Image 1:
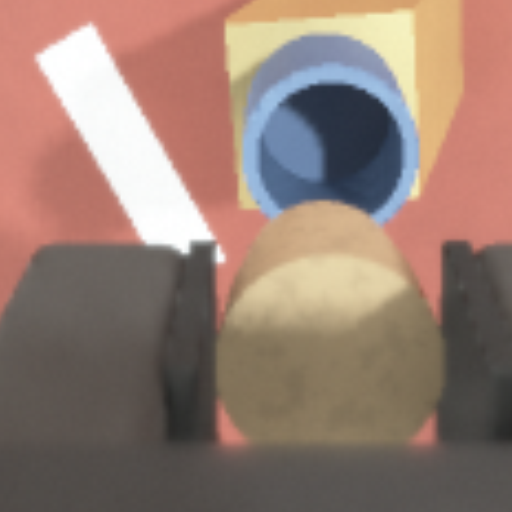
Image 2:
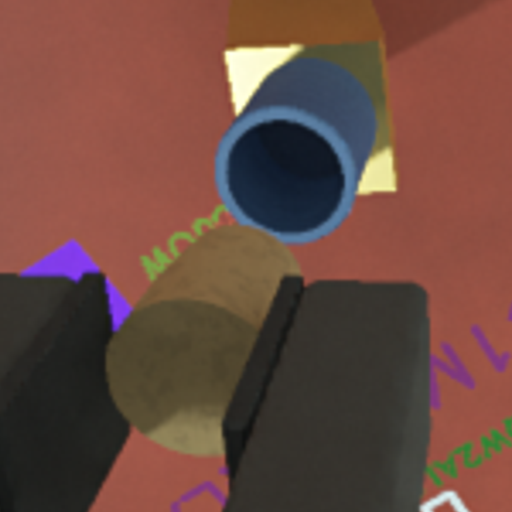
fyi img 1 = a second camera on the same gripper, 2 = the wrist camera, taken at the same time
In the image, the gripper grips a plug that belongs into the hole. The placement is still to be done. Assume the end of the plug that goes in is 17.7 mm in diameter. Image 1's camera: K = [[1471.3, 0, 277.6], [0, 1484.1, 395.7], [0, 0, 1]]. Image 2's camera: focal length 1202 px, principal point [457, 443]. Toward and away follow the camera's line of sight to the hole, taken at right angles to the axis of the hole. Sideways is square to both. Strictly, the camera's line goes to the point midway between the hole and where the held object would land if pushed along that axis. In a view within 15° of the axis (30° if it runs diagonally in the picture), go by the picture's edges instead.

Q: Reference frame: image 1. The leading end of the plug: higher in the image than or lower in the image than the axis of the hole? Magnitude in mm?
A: lower, 2.1 mm
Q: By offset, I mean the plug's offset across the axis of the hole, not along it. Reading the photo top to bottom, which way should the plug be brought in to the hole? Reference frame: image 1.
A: Toward the top
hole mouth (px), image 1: [330, 156]
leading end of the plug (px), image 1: [321, 276]
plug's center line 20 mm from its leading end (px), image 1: [328, 348]
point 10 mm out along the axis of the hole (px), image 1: [333, 176]
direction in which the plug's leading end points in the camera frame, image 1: [0.00, -0.37, 0.93]
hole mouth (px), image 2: [285, 178]
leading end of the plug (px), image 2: [242, 281]
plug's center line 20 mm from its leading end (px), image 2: [204, 360]
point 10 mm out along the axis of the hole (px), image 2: [273, 202]
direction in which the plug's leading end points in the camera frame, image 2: [0.05, -0.54, 0.84]
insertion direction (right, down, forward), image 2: [0.05, -0.54, 0.84]
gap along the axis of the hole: 41.4 mm
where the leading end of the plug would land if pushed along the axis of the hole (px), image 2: [298, 164]
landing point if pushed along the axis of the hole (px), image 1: [312, 174]
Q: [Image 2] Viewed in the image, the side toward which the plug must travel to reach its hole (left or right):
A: Left
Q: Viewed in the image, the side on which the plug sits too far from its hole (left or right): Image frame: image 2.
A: Right
